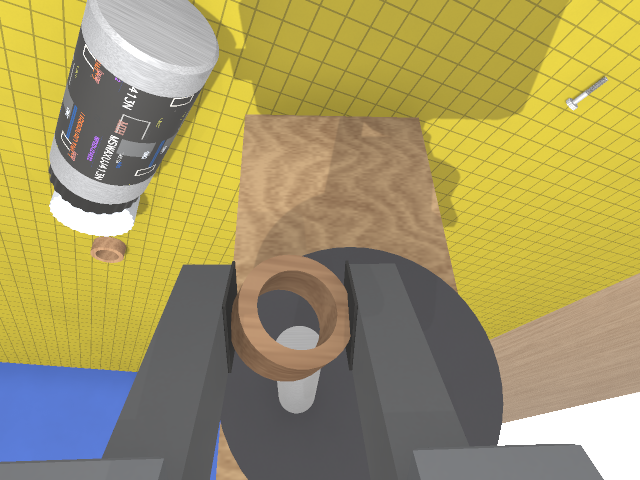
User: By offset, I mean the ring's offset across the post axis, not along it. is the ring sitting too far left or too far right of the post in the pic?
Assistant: too far left
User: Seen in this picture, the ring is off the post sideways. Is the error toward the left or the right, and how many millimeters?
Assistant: Toward the left, 3.7 mm
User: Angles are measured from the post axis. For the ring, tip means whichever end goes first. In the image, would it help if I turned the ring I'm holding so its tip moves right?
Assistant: Yes
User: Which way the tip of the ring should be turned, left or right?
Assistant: It should be turned to the right.
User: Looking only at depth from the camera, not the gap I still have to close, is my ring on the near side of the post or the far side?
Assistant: It's on the far side.
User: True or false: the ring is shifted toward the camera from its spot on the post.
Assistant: False
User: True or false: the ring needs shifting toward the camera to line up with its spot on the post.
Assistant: True
